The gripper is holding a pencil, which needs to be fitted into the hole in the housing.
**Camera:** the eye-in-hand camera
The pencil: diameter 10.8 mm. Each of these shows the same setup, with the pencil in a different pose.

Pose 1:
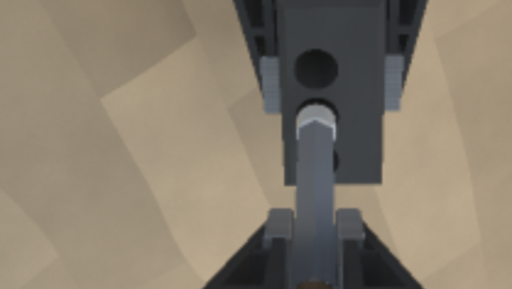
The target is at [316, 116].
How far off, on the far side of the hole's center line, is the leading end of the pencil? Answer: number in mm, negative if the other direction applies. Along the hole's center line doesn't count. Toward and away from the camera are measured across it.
0.0

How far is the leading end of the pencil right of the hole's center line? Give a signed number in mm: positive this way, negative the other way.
-0.3
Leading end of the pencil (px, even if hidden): [315, 119]

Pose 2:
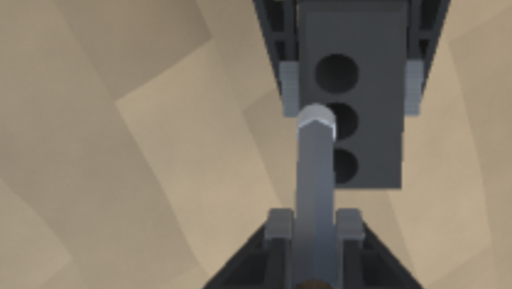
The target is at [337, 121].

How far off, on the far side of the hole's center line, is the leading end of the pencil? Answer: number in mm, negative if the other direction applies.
-0.9

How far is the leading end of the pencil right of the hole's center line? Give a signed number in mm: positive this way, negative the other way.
-6.0
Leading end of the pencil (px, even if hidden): [315, 119]

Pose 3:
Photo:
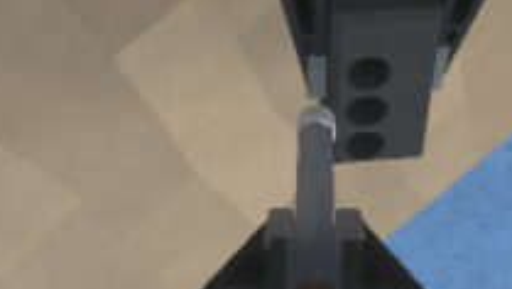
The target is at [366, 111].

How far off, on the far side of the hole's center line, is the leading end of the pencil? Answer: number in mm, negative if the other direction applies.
-3.2

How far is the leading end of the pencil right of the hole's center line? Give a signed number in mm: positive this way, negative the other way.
-14.7
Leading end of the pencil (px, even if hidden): [315, 119]

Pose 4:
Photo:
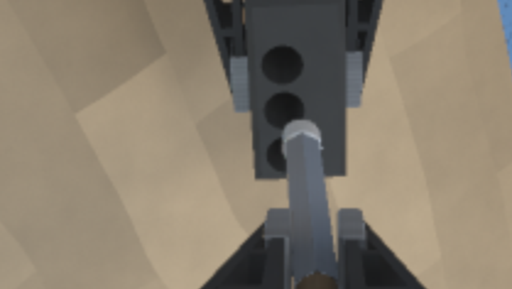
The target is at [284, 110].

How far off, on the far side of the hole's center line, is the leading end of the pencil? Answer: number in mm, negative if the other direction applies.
0.4

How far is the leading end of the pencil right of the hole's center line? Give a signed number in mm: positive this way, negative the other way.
4.3
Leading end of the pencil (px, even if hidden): [300, 135]

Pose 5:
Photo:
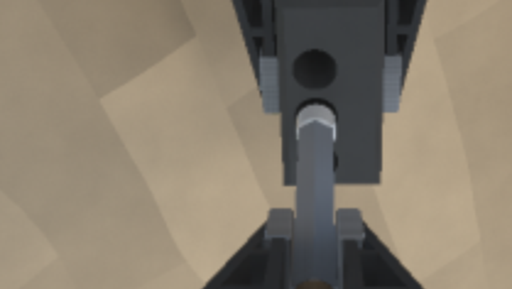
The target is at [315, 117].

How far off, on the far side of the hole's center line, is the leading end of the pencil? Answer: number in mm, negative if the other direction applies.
0.0

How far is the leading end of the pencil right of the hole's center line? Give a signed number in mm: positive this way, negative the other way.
0.0
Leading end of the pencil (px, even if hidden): [315, 119]

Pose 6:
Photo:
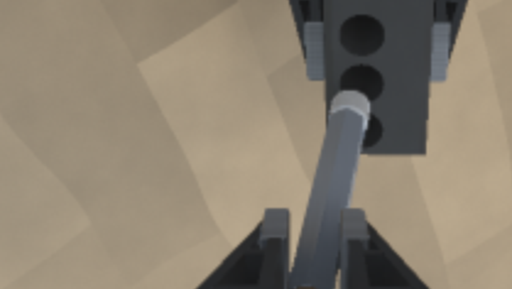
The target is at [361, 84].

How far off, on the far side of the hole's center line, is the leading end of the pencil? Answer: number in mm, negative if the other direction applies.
5.4

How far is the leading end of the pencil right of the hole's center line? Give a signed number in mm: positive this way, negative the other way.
-2.9
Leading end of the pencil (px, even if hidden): [351, 104]

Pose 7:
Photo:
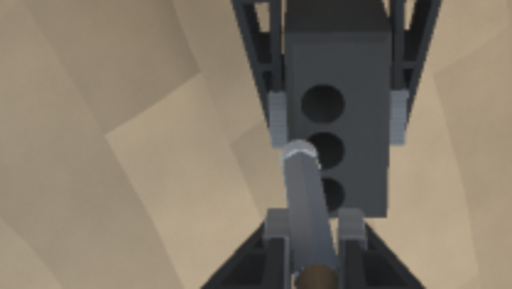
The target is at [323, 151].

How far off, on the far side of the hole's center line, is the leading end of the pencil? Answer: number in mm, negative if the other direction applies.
1.1

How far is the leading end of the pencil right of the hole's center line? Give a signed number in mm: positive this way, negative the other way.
-7.3
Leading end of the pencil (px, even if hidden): [298, 156]

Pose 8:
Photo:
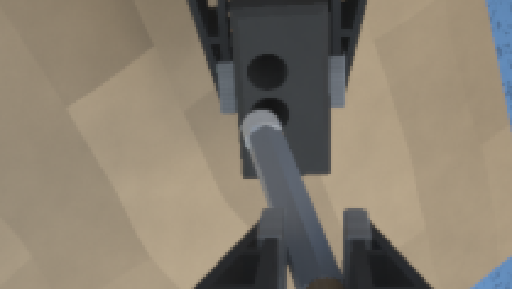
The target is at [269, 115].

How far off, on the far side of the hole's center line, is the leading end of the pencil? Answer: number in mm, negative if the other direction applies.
-10.4

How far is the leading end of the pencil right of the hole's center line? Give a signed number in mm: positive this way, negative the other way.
-3.1
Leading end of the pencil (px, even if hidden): [259, 125]
